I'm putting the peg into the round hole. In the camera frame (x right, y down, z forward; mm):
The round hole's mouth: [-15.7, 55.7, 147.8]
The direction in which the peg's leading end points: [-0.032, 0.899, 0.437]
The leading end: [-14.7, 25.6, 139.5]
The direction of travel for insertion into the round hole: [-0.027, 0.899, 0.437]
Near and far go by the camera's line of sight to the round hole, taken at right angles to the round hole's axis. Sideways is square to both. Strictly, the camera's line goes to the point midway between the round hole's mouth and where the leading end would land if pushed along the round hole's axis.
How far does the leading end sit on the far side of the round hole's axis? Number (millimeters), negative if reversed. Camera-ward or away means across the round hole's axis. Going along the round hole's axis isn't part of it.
+5.6

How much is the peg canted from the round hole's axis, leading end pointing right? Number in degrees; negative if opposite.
0

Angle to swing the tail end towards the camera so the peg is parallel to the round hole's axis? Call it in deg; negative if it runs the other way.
0

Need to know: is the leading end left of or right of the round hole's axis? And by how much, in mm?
0.8 mm right
